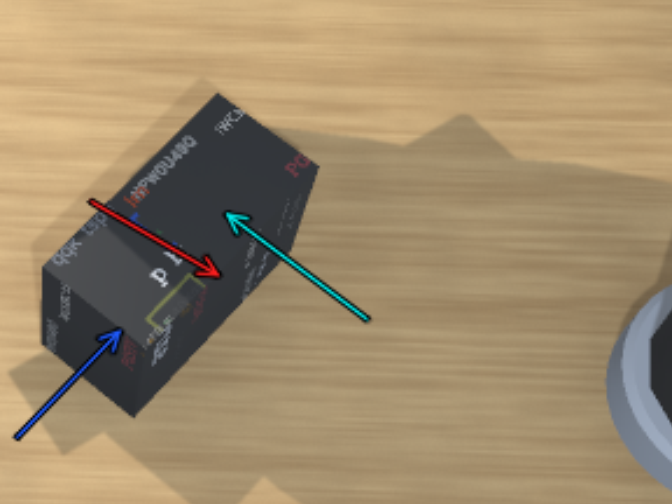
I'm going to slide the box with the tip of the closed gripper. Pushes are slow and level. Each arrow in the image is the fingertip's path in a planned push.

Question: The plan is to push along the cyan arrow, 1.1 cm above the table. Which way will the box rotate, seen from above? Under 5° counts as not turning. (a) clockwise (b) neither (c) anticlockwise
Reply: c
